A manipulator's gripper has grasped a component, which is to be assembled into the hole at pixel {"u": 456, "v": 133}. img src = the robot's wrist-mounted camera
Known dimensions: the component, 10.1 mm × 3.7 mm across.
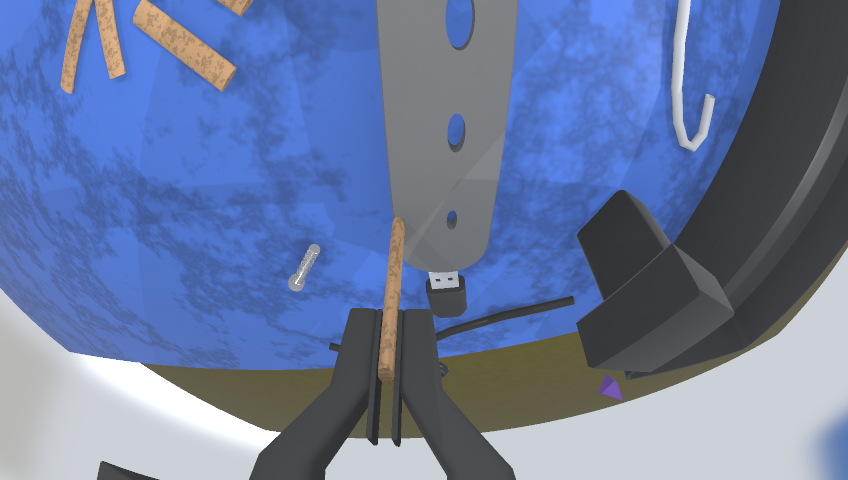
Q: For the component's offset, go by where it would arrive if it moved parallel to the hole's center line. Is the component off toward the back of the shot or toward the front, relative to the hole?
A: Toward the back

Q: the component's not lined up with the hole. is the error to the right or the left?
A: to the left
